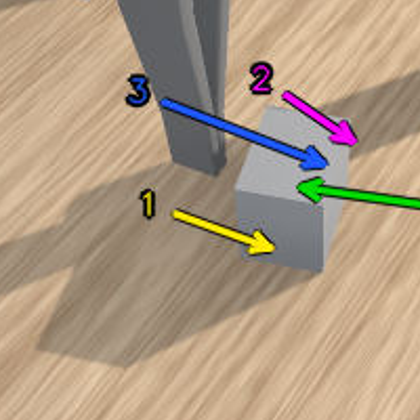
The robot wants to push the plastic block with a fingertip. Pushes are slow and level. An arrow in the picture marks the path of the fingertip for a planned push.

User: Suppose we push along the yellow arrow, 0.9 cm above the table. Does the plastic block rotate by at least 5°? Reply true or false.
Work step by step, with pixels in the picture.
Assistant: The push goes from [175, 214] to [269, 247].
In the picture, it goes mostly right.
The center of mass is at [294, 189]. Projected to the push's height, it's at [295, 206].
The push's line passes below the center of mass.
Pushing right, below the center of mass, turns it counterclockwise.
Answer: true
